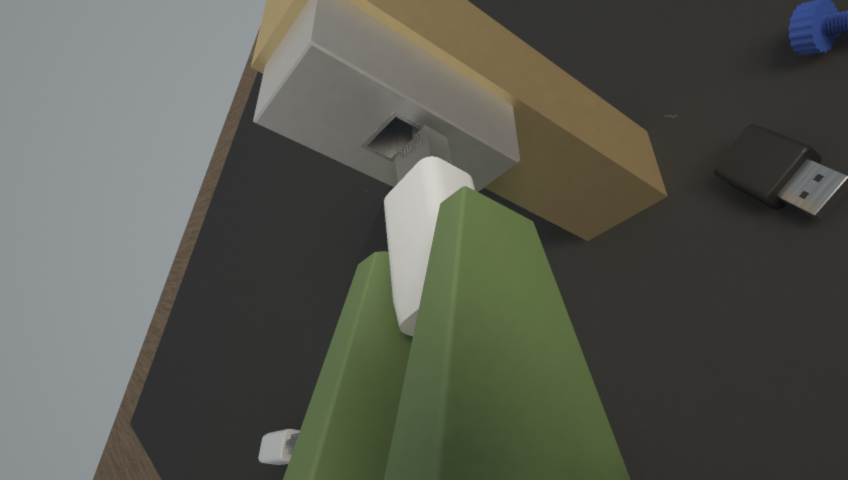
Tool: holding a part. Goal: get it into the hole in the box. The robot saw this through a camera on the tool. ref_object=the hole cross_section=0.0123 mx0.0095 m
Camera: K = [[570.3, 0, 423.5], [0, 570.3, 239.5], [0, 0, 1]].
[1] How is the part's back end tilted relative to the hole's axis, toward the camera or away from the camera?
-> toward
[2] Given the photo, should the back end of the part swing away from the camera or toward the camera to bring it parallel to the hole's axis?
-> away
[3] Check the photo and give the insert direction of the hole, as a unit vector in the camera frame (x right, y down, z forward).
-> [-0.01, -0.83, 0.56]
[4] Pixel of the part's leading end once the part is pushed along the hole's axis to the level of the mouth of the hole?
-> [420, 136]
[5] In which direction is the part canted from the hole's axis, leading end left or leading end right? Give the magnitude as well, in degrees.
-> left, 6°
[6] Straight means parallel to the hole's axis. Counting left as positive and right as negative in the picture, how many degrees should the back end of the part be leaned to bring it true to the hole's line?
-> 6°
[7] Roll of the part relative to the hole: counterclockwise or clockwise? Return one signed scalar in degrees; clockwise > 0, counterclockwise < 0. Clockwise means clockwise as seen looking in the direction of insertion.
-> 1
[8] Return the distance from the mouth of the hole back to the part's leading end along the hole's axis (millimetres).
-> 3.4 mm
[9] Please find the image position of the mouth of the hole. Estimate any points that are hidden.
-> [393, 138]
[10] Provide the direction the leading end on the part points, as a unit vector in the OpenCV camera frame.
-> [-0.11, -0.74, 0.66]
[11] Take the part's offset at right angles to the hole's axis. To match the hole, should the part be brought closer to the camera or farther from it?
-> Farther
